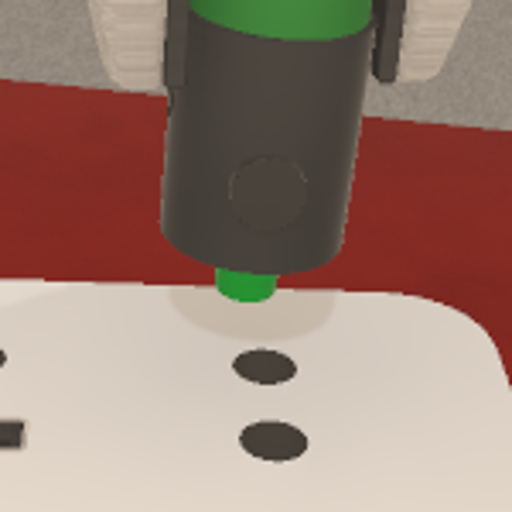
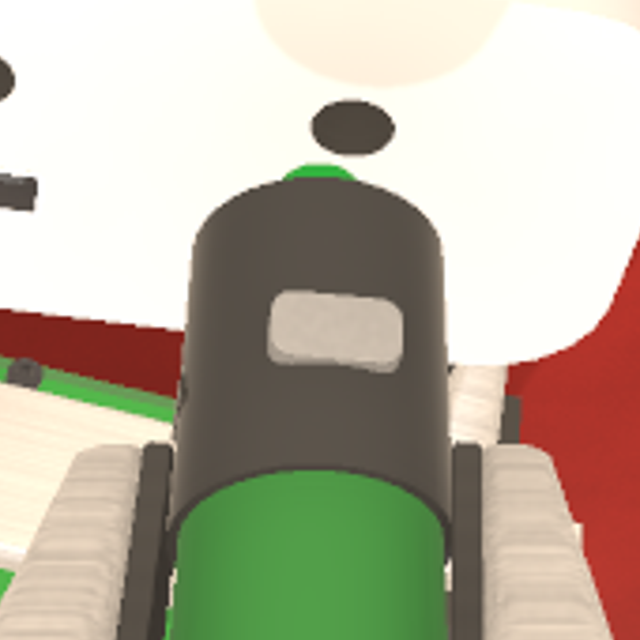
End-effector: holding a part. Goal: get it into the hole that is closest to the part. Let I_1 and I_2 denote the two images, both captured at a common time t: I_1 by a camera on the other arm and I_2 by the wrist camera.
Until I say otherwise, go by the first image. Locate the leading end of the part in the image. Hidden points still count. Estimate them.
[244, 287]

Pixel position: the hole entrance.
[264, 366]

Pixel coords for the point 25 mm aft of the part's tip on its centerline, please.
[271, 57]

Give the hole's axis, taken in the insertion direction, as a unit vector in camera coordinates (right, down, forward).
[-0.09, 0.80, 0.59]

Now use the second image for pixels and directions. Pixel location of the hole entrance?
[352, 128]

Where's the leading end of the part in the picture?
[319, 189]

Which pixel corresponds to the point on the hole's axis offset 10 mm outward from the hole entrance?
[347, 225]

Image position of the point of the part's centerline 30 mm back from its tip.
[311, 544]

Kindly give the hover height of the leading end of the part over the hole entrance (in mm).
9 mm

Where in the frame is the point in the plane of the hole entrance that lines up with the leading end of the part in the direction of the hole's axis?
[325, 108]

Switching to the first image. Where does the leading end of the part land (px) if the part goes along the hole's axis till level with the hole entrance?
[239, 355]

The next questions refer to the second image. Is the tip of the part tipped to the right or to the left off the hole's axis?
Left

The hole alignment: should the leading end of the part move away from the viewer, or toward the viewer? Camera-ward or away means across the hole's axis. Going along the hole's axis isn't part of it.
Away

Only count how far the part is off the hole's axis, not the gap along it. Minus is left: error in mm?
-2 mm

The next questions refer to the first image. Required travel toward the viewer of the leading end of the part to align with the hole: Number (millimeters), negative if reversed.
+2
